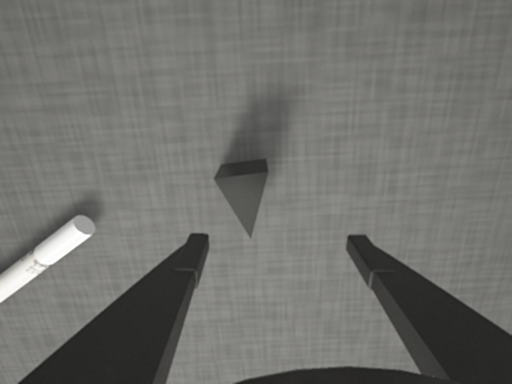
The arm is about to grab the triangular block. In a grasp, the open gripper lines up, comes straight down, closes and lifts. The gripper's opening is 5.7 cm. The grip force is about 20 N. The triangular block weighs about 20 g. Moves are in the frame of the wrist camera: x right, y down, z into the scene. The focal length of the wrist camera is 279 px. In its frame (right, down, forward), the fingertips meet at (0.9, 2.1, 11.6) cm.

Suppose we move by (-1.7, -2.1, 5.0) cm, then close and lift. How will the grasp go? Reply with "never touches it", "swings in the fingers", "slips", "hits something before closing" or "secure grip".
secure grip

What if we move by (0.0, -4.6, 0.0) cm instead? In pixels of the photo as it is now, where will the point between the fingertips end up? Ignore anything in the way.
(277, 132)

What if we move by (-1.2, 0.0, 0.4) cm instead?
(249, 240)

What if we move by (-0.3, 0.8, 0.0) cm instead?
(269, 260)

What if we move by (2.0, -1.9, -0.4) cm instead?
(327, 195)
